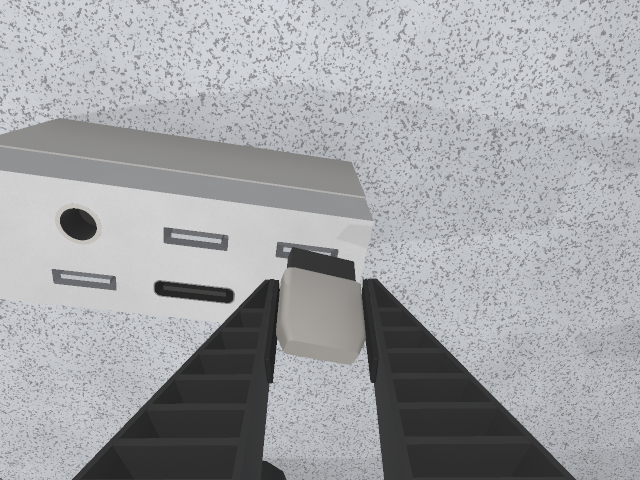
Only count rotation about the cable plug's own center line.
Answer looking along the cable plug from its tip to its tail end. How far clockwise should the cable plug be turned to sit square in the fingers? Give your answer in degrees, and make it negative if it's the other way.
19
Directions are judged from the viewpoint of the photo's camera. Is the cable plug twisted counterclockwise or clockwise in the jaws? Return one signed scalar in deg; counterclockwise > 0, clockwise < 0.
-19
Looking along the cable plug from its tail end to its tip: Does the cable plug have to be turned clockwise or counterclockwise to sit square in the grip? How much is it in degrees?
counterclockwise, 19 degrees
